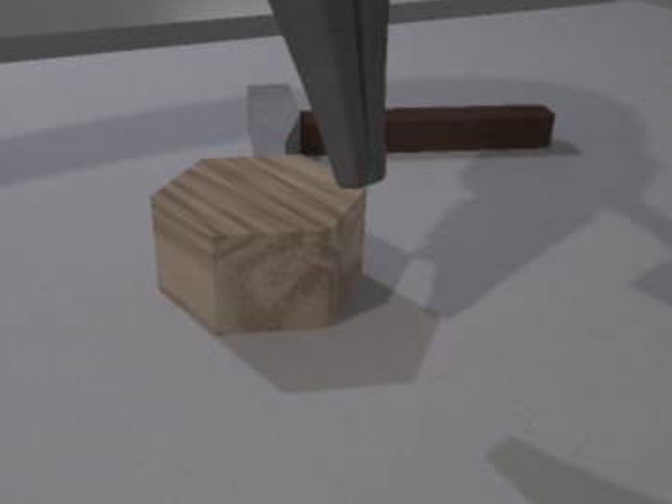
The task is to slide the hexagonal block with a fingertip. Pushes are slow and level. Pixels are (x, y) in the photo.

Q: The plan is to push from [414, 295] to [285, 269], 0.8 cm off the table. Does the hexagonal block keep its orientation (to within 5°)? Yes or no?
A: Yes
